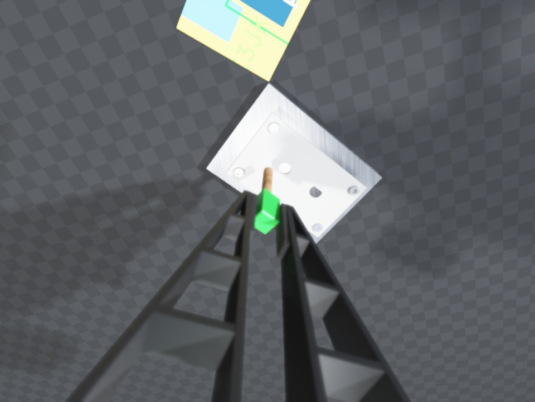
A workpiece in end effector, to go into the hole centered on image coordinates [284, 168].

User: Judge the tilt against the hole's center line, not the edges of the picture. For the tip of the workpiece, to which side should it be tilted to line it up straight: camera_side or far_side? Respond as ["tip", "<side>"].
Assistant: ["tip", "far_side"]
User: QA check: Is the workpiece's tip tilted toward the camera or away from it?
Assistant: The tip is tilted 9.9° toward the camera.
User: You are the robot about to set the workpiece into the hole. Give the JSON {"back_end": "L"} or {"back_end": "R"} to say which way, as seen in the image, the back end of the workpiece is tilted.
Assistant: {"back_end": "L"}
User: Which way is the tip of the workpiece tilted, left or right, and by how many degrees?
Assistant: Right, 4.8 degrees
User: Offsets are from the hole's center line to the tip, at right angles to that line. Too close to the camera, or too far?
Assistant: Too close.
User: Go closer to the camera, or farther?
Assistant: Farther.
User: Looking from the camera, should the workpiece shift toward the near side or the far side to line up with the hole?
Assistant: Far side
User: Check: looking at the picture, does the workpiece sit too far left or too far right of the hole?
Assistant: Too far left
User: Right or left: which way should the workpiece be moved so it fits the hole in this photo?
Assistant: right
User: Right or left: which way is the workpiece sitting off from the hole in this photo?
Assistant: left
